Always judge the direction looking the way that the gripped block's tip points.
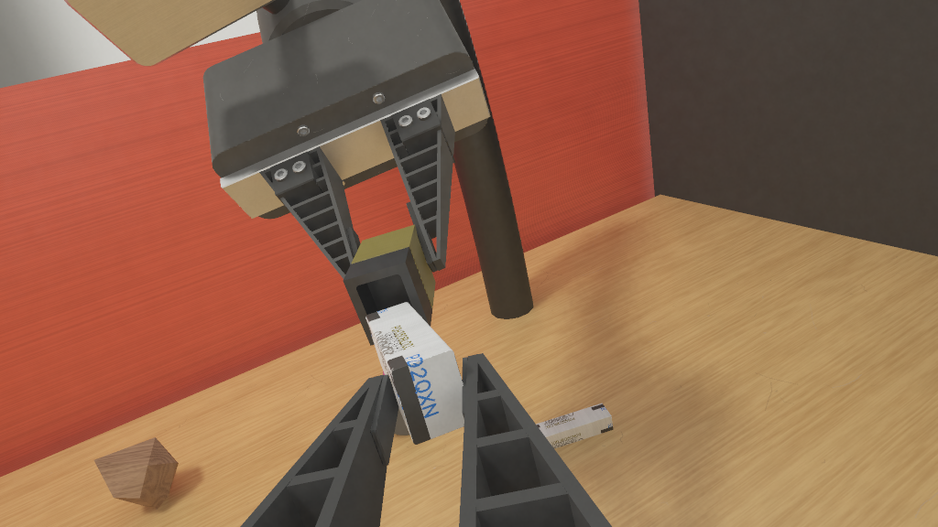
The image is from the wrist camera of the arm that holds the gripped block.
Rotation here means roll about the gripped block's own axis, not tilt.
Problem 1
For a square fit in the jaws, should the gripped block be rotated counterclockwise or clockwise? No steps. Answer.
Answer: clockwise
